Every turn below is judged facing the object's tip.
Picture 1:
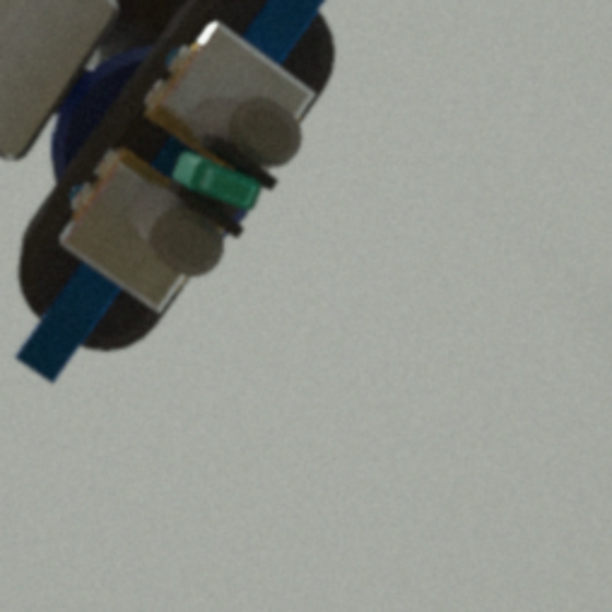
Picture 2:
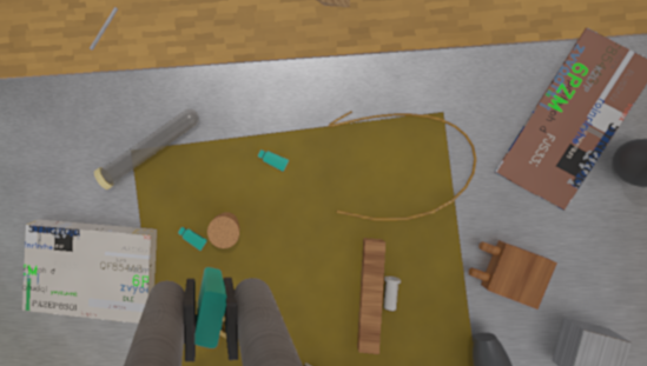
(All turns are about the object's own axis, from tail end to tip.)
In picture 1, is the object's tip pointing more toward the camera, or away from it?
toward

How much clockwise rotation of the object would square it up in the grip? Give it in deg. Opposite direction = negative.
14

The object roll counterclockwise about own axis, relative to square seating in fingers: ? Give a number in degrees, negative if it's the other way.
14
